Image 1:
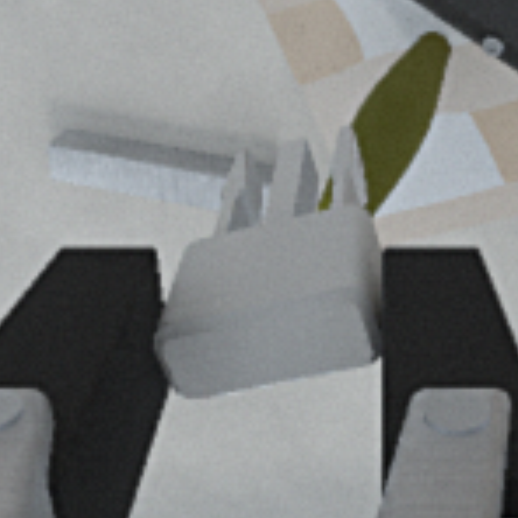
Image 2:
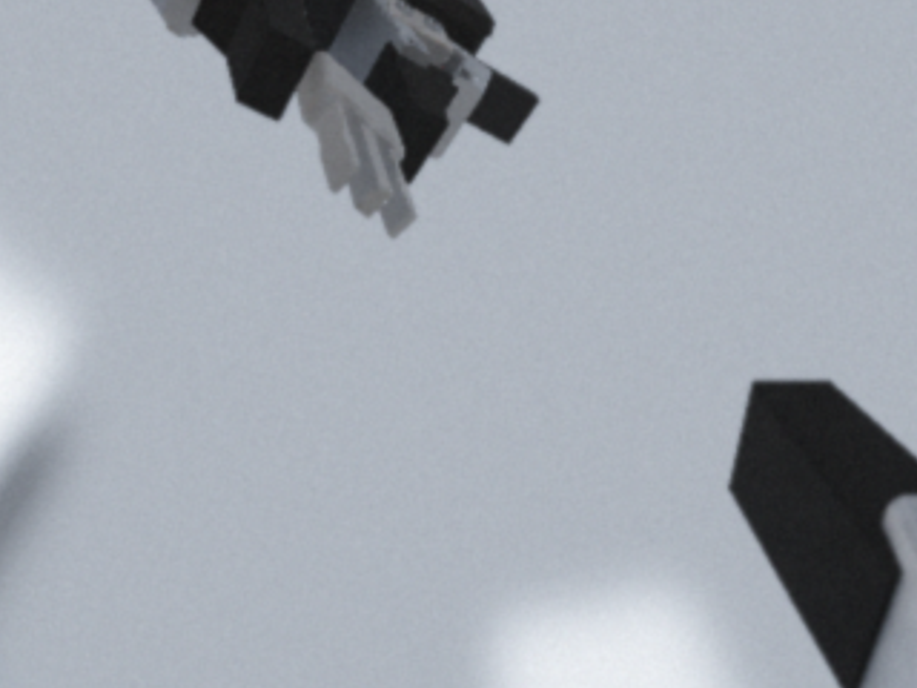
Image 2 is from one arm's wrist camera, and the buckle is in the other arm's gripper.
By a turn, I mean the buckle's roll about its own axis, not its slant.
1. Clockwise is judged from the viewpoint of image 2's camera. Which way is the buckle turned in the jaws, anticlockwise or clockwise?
Clockwise
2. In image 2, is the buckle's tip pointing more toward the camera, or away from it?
Toward
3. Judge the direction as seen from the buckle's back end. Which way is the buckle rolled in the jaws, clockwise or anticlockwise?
Anticlockwise
